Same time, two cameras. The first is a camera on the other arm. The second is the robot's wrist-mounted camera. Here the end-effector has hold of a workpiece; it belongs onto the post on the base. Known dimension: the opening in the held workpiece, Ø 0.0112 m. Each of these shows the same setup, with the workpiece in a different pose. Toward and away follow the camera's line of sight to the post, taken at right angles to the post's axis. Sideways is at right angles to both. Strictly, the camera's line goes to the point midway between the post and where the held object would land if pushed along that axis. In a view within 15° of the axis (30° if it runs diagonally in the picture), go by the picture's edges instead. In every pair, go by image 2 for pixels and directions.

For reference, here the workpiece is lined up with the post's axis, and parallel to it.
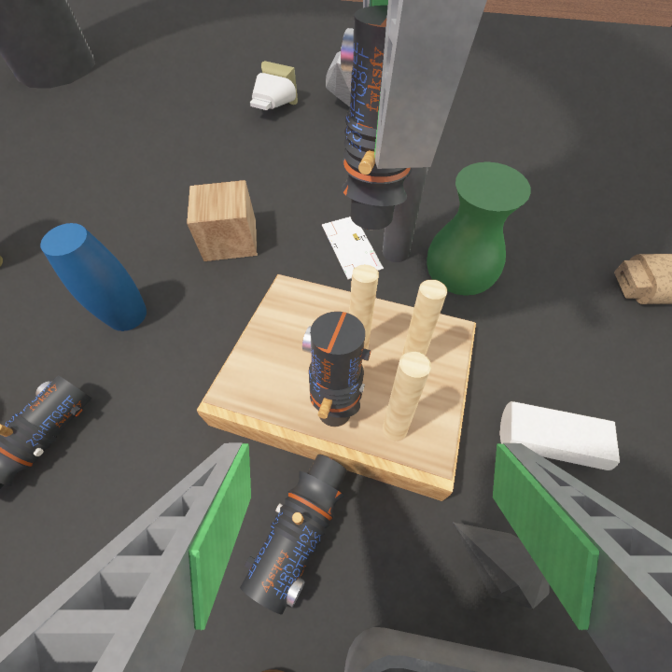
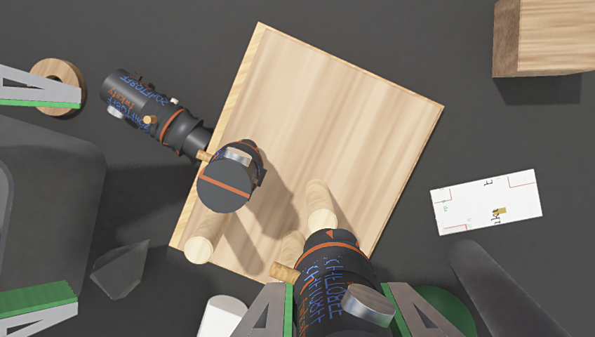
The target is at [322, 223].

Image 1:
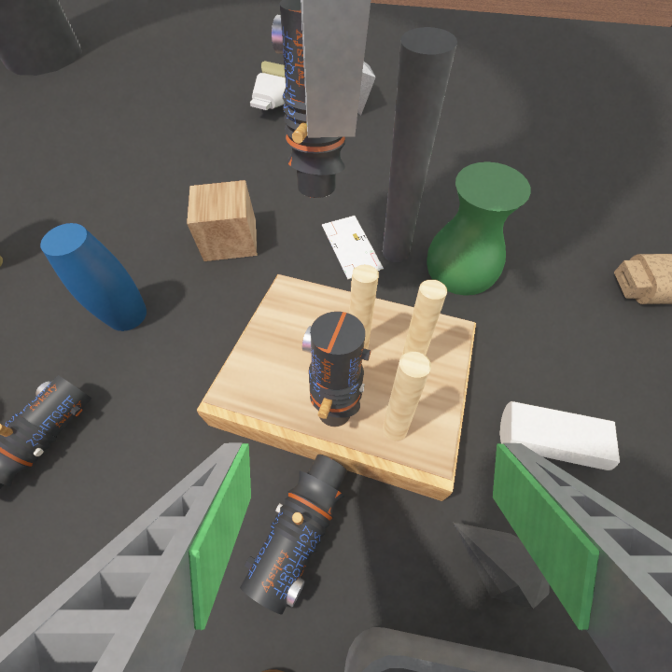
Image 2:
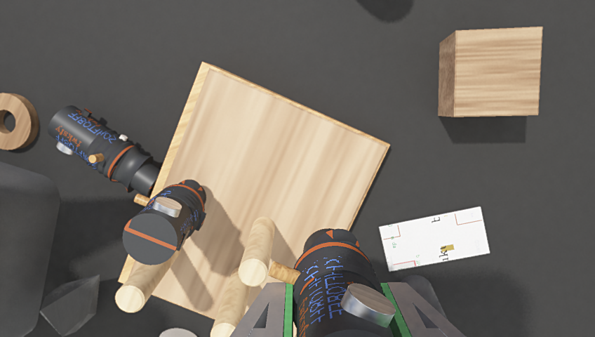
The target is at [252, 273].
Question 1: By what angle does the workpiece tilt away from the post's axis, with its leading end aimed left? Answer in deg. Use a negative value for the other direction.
0.0
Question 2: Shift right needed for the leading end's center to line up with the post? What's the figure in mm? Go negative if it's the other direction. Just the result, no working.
-24.1
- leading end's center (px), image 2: [327, 251]
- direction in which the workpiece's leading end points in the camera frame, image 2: [0.00, -0.19, 0.98]

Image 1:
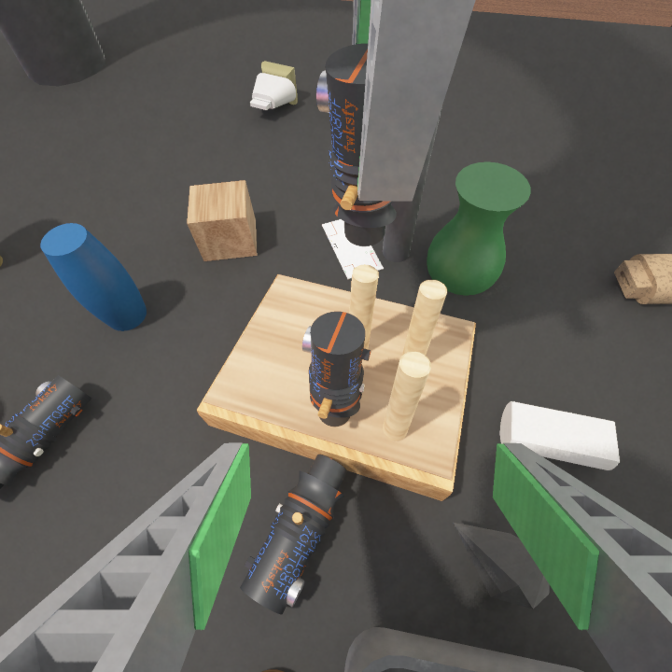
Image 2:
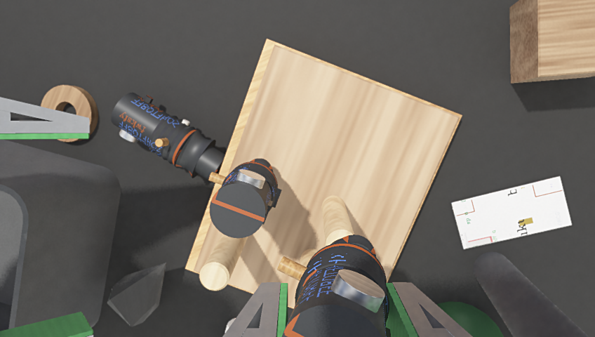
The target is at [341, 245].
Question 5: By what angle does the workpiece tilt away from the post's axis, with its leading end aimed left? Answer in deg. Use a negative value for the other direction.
-6.4
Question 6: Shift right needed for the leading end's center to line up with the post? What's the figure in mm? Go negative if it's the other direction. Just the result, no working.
-1.0
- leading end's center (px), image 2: [348, 261]
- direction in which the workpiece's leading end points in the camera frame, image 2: [0.16, -0.07, 0.98]

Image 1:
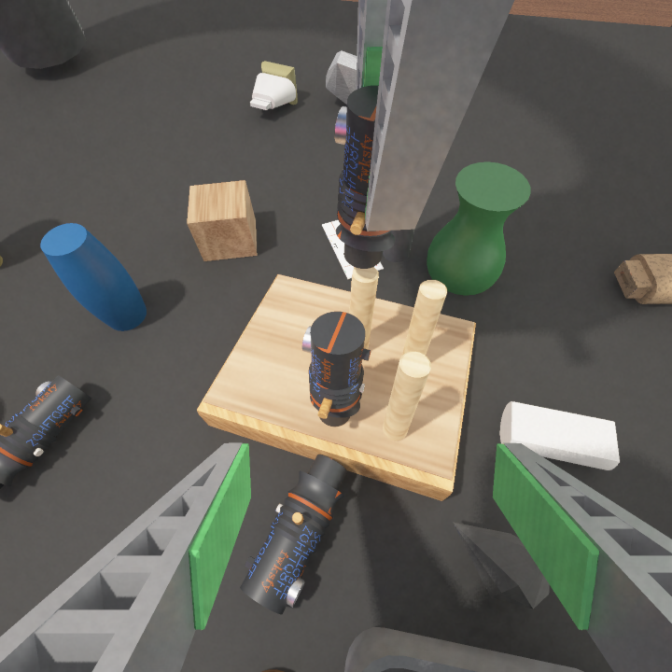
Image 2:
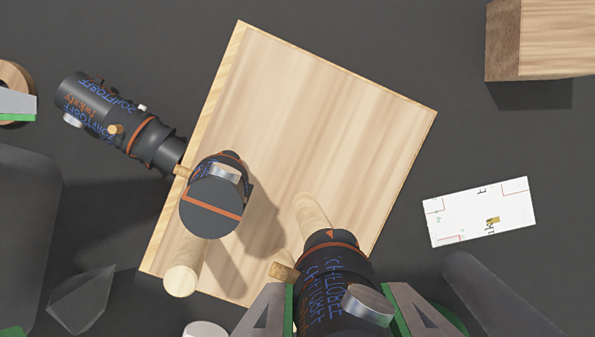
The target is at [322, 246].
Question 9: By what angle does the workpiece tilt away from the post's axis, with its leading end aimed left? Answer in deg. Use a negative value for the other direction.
-5.3
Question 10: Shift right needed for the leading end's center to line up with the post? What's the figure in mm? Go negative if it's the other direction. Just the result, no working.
-0.8
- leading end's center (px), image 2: [327, 251]
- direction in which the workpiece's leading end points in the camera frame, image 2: [0.00, -0.19, 0.98]

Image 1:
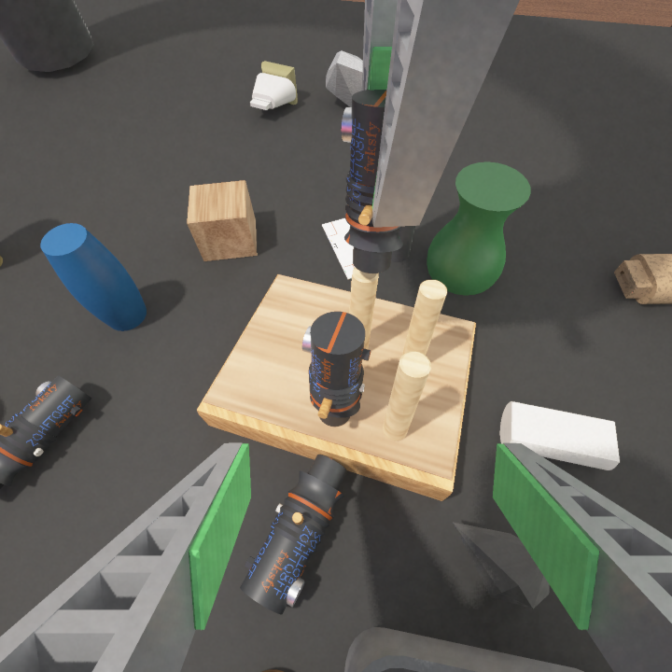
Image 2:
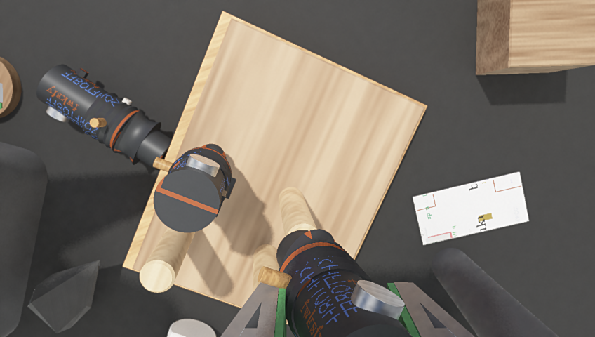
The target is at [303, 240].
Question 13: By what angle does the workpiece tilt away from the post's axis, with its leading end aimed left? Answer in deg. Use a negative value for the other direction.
6.8
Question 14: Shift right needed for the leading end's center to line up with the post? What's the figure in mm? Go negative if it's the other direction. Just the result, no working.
1.8
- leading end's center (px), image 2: [300, 253]
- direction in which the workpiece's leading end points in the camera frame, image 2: [-0.21, -0.17, 0.96]

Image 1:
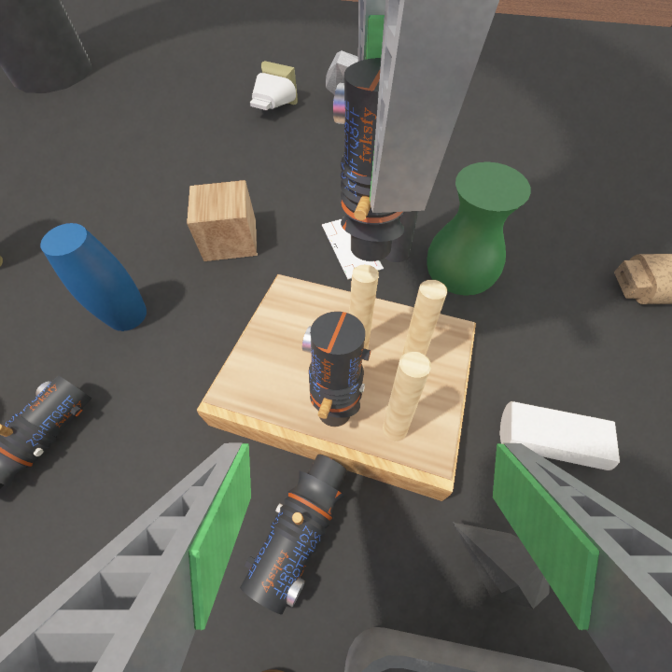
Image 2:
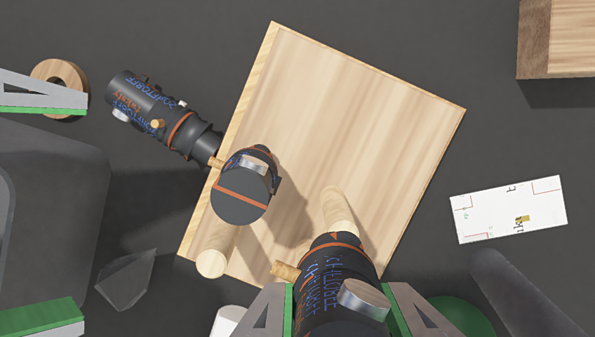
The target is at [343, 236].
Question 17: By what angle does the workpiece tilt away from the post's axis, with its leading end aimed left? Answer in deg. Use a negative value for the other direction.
-2.1
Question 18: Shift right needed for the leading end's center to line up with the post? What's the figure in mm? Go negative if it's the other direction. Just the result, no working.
4.7
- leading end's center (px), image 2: [333, 254]
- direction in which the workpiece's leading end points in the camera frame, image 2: [0.05, -0.15, 0.99]
